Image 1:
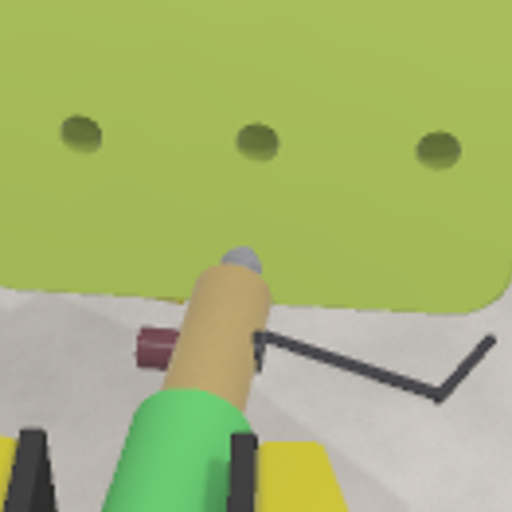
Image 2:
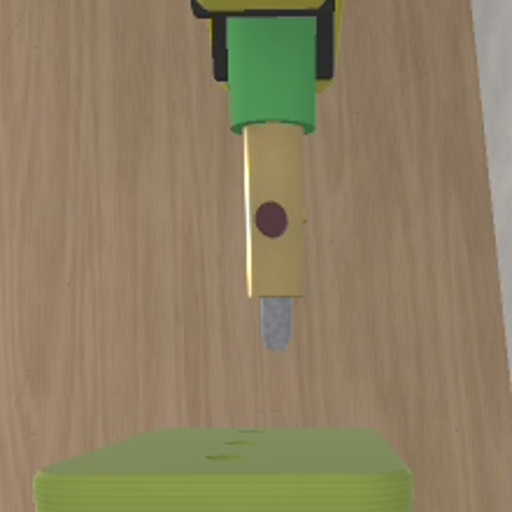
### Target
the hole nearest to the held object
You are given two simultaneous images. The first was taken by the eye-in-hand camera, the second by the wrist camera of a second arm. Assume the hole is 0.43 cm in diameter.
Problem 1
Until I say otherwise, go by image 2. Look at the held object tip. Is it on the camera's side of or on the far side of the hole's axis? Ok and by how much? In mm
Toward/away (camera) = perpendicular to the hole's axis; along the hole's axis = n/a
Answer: 0.5 mm to the camera's side
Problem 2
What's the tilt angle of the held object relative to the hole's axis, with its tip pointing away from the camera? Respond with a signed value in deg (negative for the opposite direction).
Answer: 4
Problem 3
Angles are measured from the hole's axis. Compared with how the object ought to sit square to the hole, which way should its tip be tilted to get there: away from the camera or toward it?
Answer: Toward it
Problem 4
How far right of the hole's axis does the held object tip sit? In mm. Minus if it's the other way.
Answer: 4.8
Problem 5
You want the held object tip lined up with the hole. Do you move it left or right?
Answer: Left
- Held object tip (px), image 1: (244, 255)
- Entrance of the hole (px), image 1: (257, 143)
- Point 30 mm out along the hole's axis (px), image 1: (222, 335)
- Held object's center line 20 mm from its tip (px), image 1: (204, 394)
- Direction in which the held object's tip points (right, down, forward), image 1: [0.18, -0.71, 0.68]
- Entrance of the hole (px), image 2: (240, 442)
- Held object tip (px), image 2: (276, 349)
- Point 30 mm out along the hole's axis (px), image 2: (234, 196)
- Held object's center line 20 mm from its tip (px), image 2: (273, 177)
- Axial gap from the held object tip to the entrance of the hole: 11.8 mm
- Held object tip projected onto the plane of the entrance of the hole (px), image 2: (277, 442)
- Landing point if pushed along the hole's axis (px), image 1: (256, 187)
